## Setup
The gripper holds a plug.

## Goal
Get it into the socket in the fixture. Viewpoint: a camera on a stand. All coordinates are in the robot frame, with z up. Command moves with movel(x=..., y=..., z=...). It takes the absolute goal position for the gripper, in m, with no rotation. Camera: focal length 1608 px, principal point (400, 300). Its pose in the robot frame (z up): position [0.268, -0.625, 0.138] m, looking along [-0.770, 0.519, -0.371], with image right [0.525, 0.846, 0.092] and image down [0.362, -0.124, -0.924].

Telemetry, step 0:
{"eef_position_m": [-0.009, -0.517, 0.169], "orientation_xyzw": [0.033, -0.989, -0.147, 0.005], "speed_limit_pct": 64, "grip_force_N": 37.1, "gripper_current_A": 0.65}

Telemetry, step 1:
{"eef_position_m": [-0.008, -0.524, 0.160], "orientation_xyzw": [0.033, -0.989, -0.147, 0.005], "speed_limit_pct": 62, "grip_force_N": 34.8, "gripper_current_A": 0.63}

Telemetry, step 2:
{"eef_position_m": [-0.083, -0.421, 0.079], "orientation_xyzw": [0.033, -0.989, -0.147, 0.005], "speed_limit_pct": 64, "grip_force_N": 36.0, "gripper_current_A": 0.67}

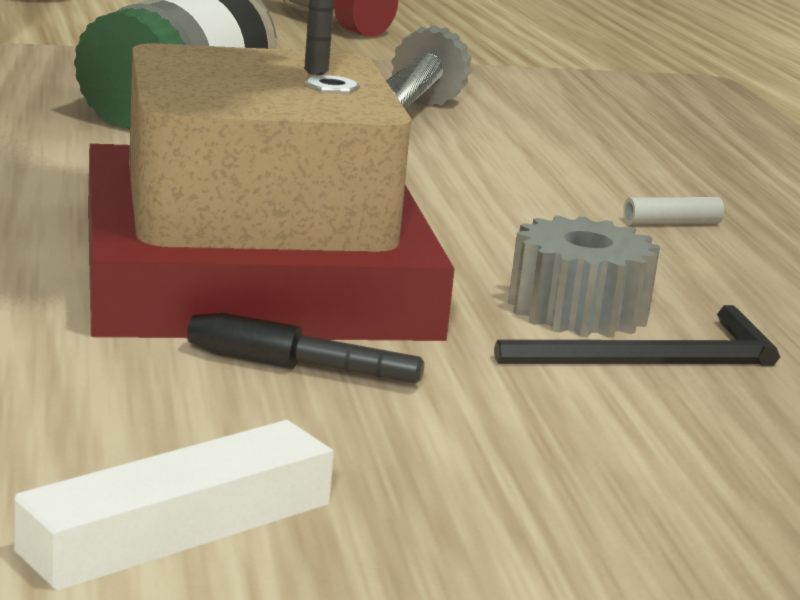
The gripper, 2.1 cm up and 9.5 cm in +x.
movel(x=0.012, y=-0.421, z=0.100)

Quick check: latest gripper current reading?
0.67 A

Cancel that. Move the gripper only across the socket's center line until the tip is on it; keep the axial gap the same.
movel(x=-0.078, y=-0.419, z=0.079)
